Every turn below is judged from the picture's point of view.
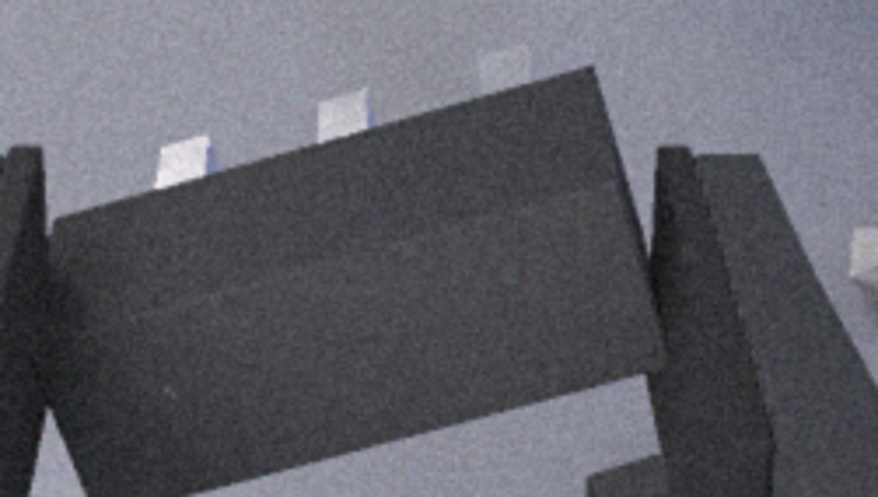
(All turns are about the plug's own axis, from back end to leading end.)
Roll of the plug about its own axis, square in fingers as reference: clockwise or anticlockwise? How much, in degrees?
17° anticlockwise

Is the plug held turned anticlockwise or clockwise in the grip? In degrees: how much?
17° anticlockwise
